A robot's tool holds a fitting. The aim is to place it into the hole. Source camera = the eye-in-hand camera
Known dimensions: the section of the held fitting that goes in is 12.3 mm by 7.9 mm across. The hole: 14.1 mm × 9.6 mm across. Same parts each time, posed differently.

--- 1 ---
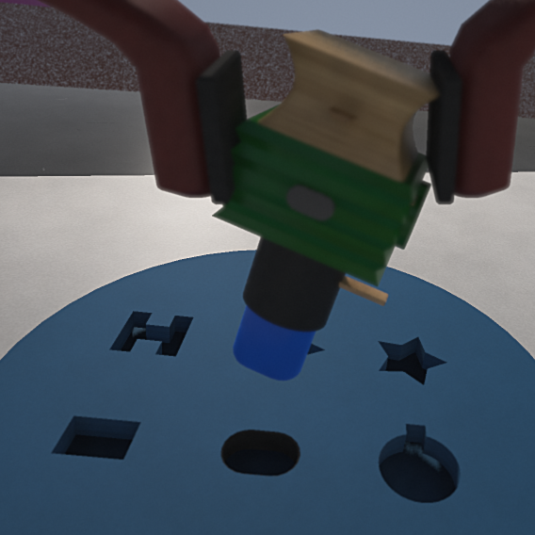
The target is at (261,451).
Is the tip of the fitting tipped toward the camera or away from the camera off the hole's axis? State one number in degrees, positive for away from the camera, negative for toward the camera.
-1
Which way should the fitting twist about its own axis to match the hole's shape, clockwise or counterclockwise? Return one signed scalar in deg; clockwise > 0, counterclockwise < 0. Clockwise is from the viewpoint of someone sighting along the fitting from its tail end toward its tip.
-13
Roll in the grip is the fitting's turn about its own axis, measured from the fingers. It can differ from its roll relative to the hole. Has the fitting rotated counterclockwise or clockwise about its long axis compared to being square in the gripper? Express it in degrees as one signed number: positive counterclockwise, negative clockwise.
-12

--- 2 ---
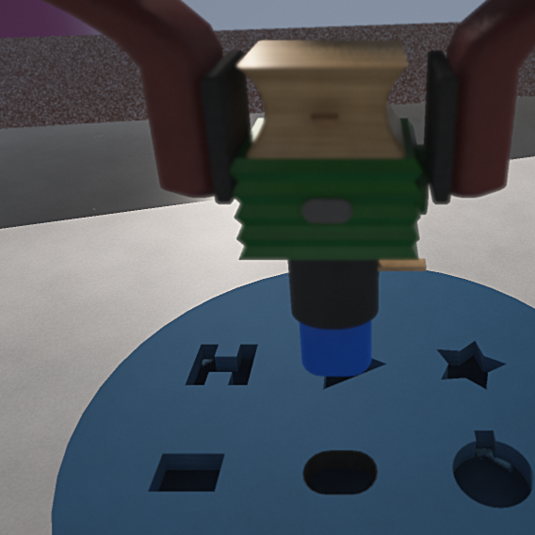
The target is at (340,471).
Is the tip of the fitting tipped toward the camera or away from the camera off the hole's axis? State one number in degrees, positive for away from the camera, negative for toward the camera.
0
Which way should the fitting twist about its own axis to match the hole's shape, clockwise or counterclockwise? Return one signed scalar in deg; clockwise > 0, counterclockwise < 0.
0
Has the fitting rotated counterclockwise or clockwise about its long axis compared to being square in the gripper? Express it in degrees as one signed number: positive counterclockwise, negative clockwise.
0

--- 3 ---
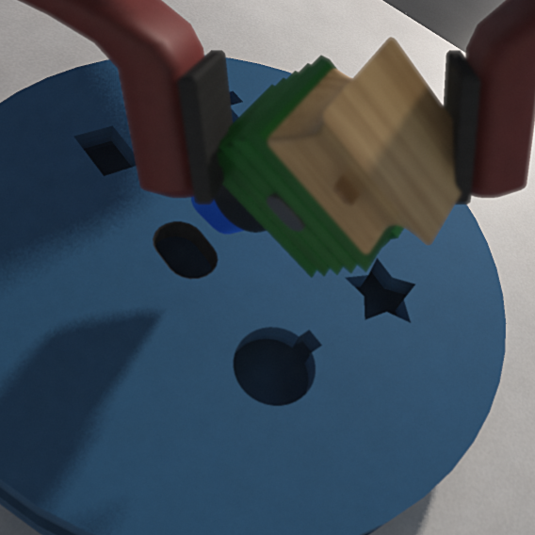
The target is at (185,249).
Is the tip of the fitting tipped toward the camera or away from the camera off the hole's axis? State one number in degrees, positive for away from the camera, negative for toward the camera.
25
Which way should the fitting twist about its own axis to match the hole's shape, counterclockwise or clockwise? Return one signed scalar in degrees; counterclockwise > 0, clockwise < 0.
-23

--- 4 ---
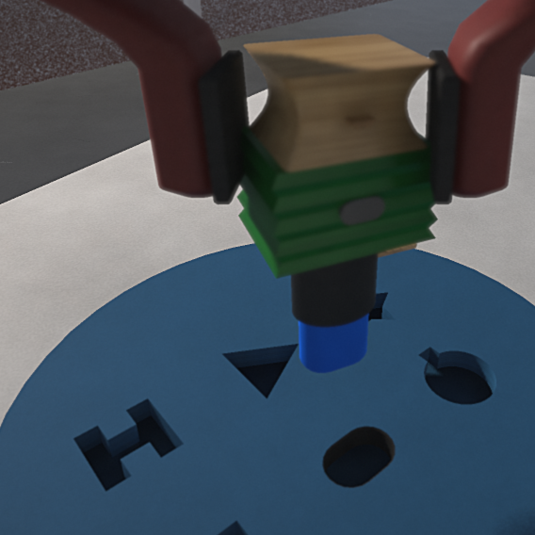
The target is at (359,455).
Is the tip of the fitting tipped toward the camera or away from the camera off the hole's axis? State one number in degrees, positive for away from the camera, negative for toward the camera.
0
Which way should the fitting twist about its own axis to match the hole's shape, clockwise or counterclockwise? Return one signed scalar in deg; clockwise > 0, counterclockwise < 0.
-17
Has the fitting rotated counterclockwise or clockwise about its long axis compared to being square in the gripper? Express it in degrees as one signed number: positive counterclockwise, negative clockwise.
27

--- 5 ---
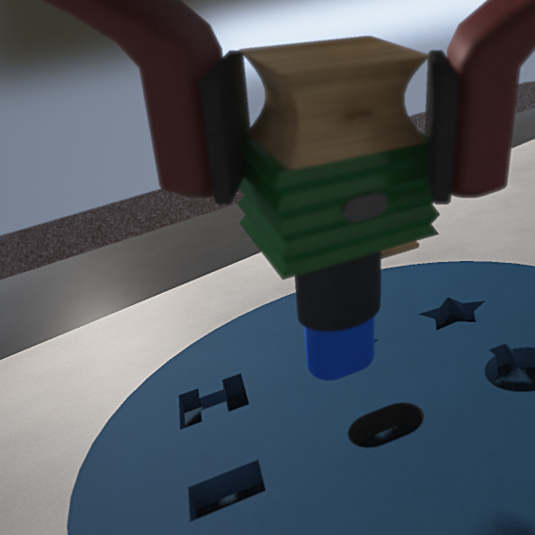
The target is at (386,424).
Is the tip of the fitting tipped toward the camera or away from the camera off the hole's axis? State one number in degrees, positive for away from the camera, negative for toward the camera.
12
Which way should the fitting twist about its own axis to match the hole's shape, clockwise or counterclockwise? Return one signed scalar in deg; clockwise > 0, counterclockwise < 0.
9
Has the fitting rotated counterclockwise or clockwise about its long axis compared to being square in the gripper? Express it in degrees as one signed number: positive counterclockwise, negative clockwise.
29

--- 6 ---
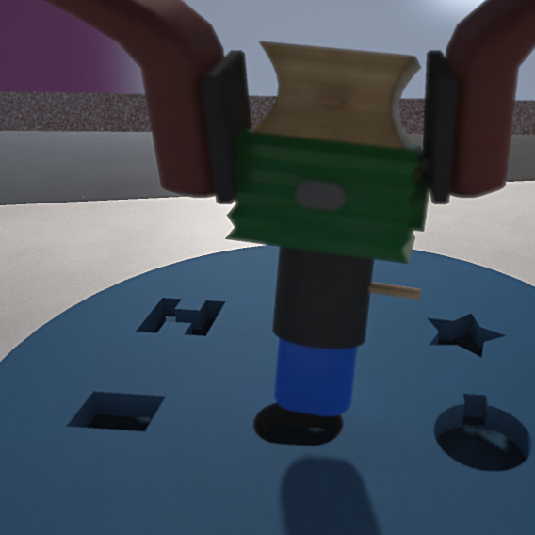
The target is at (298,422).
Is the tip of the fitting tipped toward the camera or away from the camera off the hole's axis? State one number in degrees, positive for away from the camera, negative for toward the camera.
-10
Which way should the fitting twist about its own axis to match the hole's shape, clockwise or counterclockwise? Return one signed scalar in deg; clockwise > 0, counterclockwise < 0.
-6
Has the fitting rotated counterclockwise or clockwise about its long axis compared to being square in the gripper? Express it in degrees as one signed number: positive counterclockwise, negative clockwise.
-8

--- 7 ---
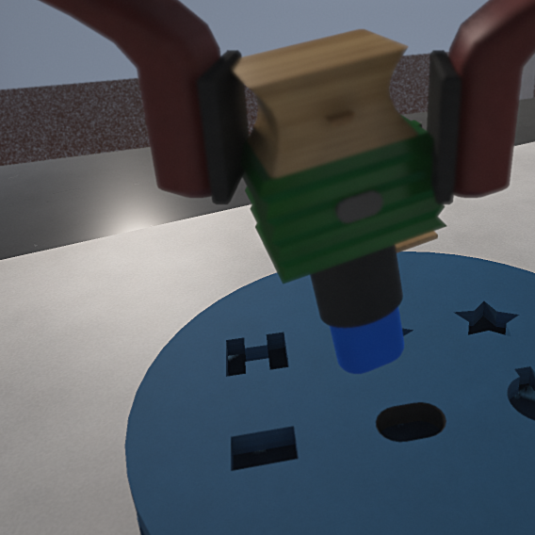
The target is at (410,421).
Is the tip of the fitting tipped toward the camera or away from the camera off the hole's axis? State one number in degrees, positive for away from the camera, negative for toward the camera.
6
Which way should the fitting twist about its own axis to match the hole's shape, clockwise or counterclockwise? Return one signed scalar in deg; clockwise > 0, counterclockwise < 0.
9
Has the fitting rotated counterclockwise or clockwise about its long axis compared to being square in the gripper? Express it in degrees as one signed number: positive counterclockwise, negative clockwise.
22
